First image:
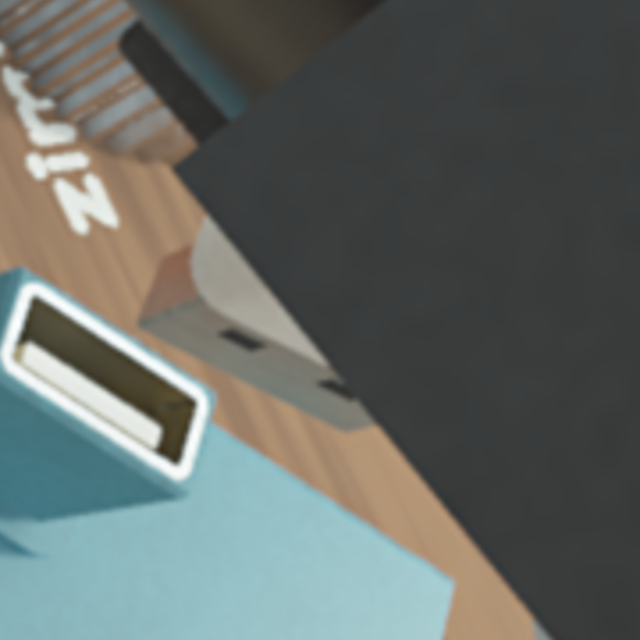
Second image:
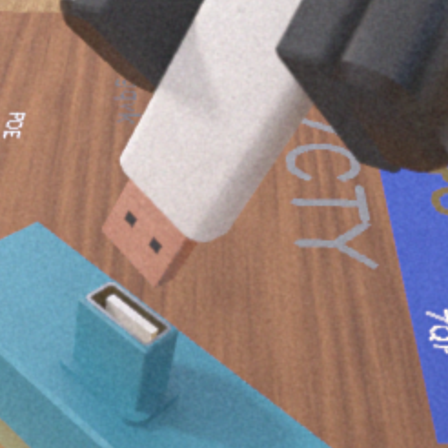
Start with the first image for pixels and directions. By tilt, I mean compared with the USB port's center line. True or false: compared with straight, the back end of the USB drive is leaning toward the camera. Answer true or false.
true

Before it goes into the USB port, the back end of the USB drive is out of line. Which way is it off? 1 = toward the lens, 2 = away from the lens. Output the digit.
1

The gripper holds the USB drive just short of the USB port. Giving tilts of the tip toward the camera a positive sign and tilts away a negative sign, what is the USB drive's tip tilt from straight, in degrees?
-17°
